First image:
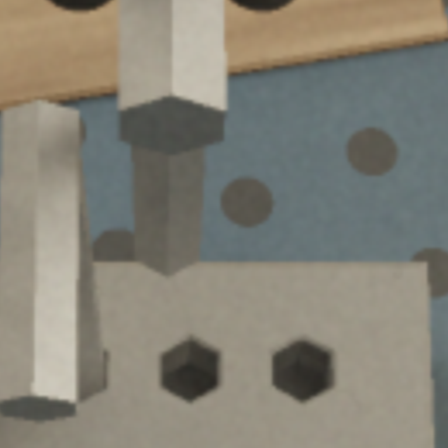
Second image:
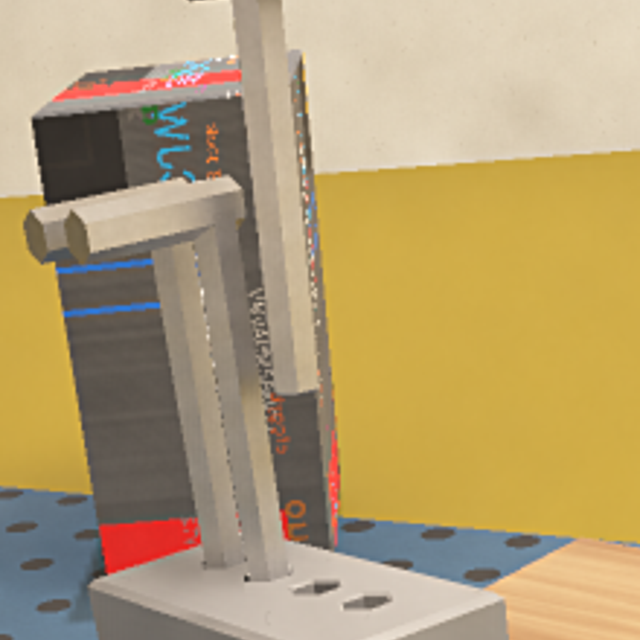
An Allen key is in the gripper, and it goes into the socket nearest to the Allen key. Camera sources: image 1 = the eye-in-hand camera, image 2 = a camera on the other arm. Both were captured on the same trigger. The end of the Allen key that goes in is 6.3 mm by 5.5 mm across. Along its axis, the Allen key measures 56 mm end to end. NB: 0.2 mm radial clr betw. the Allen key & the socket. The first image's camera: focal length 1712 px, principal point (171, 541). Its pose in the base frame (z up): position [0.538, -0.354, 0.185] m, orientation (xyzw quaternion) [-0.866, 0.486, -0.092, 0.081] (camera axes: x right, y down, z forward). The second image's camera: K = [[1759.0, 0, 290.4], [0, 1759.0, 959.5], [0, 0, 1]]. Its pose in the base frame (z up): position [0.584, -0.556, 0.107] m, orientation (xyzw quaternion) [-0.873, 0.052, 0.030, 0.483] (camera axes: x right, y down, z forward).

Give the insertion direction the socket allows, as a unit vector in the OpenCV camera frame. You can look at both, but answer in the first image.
[0.00, 0.23, 0.97]
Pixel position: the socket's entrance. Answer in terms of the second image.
(315, 587)
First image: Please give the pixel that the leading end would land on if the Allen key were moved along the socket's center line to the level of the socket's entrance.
(167, 342)
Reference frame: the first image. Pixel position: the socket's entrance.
(189, 369)
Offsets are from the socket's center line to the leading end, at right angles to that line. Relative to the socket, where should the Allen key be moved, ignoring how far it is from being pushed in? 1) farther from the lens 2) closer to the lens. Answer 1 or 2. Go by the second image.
2
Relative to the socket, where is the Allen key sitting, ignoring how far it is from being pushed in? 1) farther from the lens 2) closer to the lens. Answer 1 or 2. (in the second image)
1
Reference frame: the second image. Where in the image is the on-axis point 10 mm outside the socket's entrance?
(304, 510)
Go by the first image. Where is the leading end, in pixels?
(167, 245)
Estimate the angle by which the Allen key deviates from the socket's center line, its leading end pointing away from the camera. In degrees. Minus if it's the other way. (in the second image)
-1
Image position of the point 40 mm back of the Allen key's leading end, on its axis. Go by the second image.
(259, 30)
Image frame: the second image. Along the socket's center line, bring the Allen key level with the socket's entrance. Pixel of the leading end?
(323, 578)
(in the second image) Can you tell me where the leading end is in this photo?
(297, 391)
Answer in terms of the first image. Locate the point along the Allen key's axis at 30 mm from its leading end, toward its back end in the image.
(169, 52)
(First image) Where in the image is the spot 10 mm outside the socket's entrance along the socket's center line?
(190, 333)
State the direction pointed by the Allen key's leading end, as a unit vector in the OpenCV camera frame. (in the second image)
[0.11, 0.88, 0.46]
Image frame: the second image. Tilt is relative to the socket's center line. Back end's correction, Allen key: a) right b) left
b
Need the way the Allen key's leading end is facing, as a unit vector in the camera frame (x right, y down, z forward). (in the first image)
[-0.01, 0.27, 0.96]
